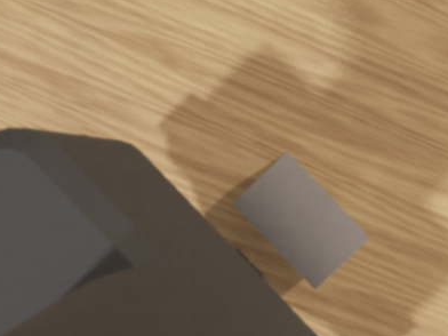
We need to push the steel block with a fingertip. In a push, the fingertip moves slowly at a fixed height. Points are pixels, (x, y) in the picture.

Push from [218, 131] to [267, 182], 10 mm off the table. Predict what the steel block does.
It slides along with almost no turn.
